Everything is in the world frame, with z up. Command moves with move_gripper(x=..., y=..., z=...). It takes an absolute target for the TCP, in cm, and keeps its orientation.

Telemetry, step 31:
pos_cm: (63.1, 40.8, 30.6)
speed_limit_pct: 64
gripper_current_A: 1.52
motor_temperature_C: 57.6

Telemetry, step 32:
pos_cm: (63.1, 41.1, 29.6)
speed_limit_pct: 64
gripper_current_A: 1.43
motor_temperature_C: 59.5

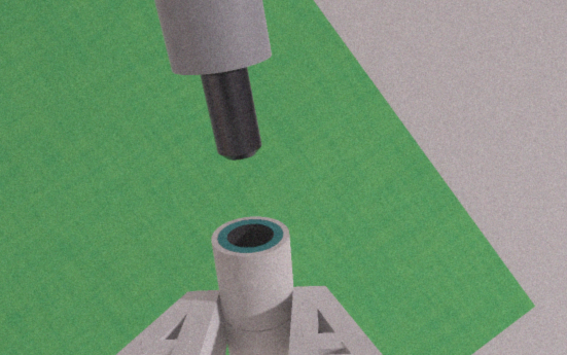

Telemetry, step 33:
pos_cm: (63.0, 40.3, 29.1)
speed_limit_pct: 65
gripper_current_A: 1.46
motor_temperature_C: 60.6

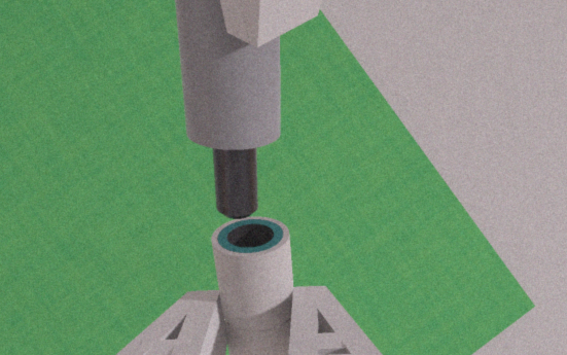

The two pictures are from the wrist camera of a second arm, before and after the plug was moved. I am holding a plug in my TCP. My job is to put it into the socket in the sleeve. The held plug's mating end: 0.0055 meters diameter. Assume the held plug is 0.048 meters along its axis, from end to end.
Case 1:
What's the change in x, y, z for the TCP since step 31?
(-0.1, -0.5, -1.5)
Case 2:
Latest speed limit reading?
65%
